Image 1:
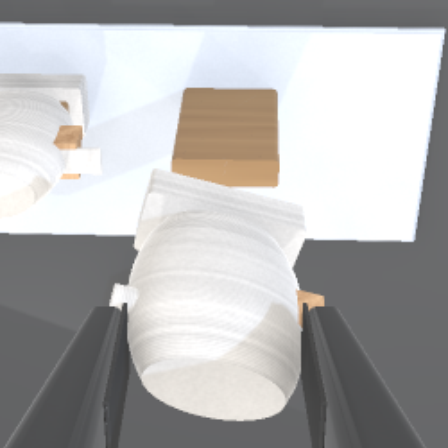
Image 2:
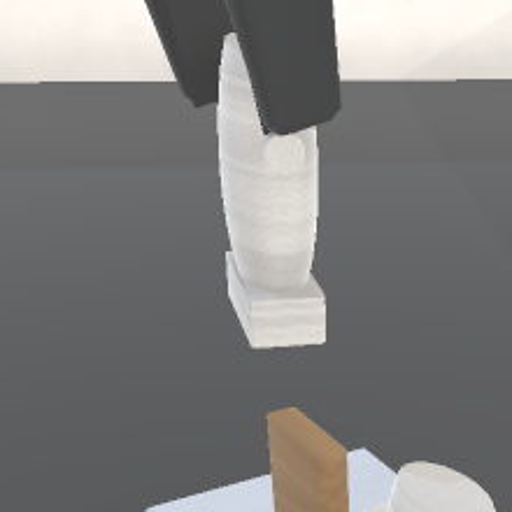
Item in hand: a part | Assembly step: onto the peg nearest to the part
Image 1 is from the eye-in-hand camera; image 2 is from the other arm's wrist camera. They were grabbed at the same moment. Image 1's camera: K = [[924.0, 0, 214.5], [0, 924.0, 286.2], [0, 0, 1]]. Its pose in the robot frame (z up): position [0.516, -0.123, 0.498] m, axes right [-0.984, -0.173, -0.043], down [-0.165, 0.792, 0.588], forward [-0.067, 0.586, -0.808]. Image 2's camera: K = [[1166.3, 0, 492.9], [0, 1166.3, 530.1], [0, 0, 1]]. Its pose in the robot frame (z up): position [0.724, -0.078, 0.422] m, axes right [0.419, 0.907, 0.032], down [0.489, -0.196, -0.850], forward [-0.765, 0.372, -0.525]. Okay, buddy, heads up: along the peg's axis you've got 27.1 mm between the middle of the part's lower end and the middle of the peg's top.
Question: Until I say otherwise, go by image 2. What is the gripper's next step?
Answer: Roll the part 16.1° anticlockwise, as seen from its back end. Shift the part 4.8 mm to the right and 2.3 mm away from the viewer. Then slide it straight on.
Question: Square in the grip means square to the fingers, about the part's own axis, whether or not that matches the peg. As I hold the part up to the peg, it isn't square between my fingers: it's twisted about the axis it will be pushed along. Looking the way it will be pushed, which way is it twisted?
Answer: Clockwise
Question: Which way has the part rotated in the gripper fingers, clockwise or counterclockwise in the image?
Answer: Clockwise
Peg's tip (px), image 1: (225, 173)
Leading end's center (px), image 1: (220, 214)
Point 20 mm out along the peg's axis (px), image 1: (221, 218)
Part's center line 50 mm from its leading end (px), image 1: (214, 381)
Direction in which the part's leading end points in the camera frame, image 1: [0.02, -0.62, 0.79]
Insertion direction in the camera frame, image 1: [0.04, -0.59, 0.81]
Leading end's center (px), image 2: (275, 318)
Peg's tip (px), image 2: (305, 432)
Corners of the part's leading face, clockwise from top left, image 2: (227, 294), (295, 290), (327, 343), (251, 349)
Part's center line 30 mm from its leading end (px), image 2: (268, 166)
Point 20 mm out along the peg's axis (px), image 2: (300, 345)
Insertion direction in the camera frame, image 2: [-0.03, 0.85, 0.53]
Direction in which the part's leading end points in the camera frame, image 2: [-0.05, 0.87, 0.49]
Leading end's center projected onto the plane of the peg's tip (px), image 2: (283, 438)
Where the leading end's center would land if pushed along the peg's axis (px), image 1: (224, 153)
